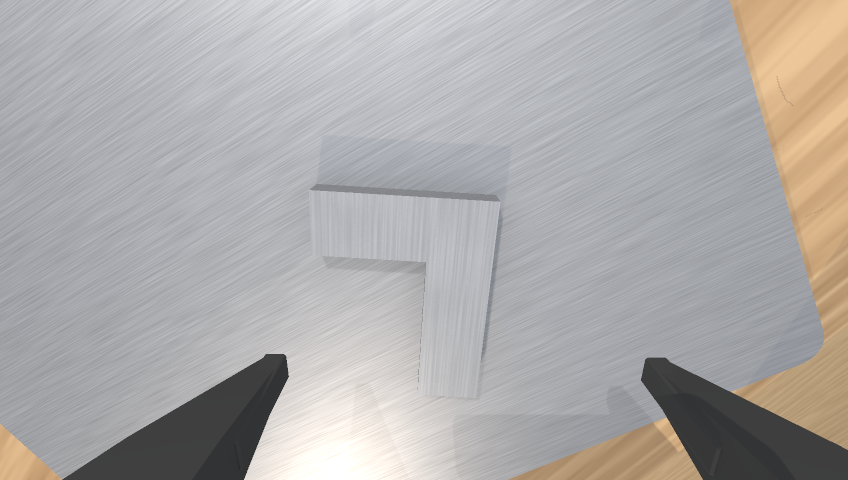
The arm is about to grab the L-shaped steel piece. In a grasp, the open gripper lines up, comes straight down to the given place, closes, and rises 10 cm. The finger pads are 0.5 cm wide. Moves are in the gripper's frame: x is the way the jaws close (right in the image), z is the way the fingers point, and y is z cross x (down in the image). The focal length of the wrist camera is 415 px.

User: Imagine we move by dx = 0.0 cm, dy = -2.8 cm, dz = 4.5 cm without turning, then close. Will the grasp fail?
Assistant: Yes.

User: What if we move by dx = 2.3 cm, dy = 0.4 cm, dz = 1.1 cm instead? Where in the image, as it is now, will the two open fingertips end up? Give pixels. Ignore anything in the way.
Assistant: (375, 355) and (698, 358)
